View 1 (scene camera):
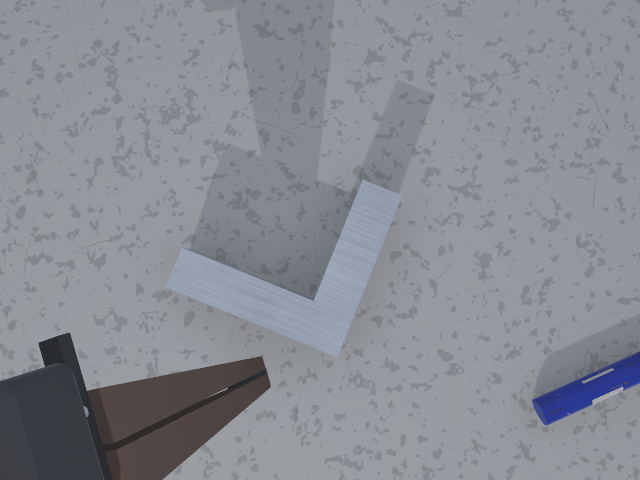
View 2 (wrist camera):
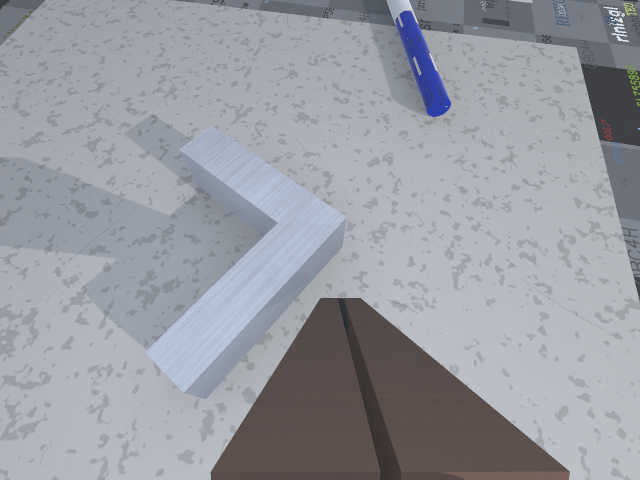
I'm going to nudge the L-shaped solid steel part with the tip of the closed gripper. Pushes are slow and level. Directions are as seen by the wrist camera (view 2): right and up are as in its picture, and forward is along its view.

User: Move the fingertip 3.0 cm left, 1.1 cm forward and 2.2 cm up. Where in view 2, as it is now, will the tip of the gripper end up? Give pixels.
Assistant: (275, 254)

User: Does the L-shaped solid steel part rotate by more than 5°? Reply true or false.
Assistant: false

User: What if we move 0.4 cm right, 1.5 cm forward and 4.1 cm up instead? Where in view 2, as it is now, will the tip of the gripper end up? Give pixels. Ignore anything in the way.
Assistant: (346, 214)

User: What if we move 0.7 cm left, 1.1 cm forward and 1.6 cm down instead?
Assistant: (323, 333)

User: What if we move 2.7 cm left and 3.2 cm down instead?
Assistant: (279, 375)

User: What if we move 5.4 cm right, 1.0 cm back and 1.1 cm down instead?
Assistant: (472, 334)

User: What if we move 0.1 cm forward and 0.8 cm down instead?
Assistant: (340, 323)

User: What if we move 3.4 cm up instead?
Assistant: (340, 228)

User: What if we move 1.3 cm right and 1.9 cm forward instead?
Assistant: (364, 297)
